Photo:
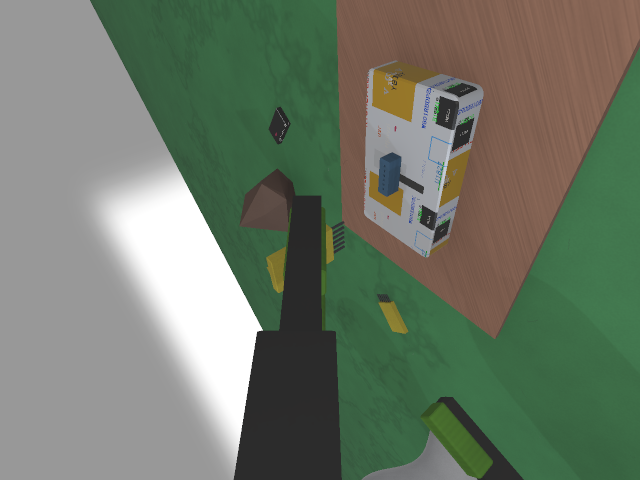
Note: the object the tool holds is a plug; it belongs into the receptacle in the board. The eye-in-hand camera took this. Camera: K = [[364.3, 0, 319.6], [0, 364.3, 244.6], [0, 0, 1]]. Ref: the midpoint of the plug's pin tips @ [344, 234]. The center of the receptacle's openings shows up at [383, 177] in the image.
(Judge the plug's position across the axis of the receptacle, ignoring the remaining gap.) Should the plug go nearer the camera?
No
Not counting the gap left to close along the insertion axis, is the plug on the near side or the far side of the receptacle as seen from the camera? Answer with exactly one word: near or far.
near
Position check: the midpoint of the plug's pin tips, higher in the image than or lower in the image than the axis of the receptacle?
lower
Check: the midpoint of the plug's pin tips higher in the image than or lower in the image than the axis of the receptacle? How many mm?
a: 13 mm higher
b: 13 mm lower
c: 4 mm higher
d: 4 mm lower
b
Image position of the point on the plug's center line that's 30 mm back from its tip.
[279, 271]
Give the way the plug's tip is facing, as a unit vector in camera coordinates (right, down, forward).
[0.79, -0.46, 0.40]
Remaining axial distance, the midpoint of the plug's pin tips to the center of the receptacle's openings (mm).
42 mm
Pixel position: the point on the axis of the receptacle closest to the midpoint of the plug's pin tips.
[312, 214]
